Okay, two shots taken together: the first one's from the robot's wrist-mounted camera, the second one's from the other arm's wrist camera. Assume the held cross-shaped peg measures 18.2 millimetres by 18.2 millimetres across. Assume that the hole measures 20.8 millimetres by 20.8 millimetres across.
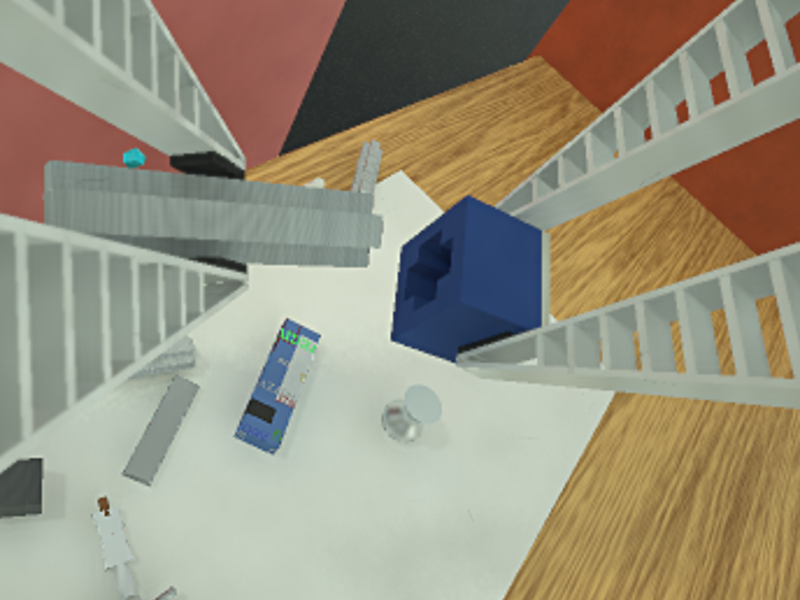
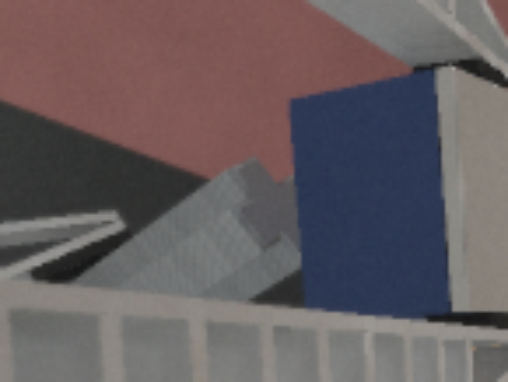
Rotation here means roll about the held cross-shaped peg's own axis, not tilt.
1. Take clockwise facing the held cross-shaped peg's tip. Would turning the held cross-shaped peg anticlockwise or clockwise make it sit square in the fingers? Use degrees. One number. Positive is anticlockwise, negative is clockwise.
-10.7
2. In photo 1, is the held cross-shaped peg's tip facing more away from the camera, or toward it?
Away
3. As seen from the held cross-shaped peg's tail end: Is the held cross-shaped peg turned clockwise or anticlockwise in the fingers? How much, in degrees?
Clockwise, 10.7°
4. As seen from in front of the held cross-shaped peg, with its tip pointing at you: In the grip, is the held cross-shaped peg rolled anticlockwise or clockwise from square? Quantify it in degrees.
Anticlockwise, 10.7°
